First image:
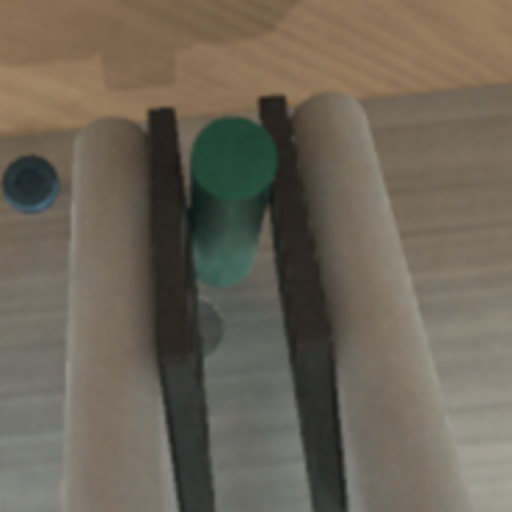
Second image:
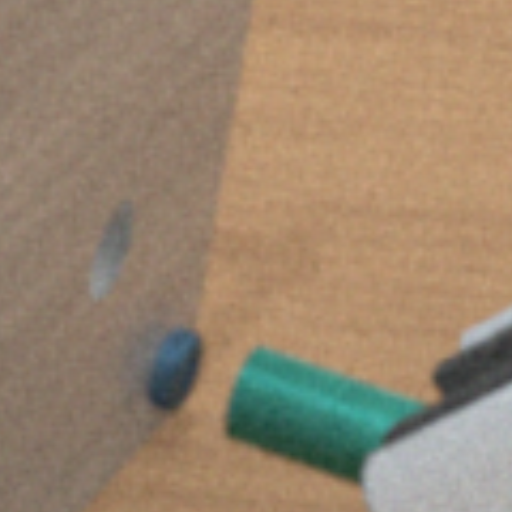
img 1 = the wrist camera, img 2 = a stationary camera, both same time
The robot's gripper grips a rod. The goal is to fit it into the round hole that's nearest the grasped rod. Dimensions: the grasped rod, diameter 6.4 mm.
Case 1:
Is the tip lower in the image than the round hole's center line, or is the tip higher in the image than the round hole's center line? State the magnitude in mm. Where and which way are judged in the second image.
6.0 mm lower
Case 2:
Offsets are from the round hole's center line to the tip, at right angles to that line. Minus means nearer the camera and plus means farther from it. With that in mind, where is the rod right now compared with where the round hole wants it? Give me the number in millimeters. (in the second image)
-0.8 mm
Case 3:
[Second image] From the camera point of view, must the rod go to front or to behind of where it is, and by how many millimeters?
To behind, 0.8 mm
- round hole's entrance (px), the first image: (189, 327)
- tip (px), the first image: (220, 253)
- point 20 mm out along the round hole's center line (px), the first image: (184, 293)
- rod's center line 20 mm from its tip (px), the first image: (226, 208)
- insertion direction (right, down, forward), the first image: [0.05, 0.38, 0.92]
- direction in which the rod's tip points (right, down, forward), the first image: [0.02, 0.38, 0.92]
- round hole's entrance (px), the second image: (112, 249)
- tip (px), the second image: (245, 392)
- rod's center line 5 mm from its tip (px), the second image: (317, 418)
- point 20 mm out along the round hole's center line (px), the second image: (403, 345)
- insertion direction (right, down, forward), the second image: [-0.86, -0.30, 0.40]
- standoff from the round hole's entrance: 11.5 mm
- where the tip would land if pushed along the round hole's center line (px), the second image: (79, 335)
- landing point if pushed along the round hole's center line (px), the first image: (221, 275)
